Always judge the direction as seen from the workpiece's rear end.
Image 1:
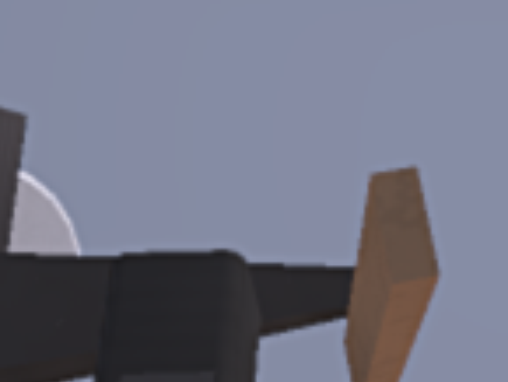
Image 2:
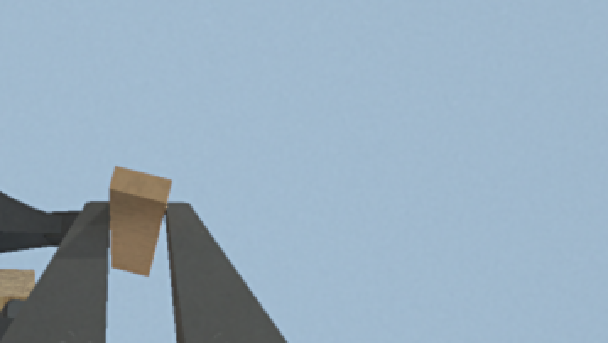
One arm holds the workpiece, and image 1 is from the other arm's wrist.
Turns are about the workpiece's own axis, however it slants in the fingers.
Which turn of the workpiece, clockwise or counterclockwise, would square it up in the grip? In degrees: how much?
14° counterclockwise
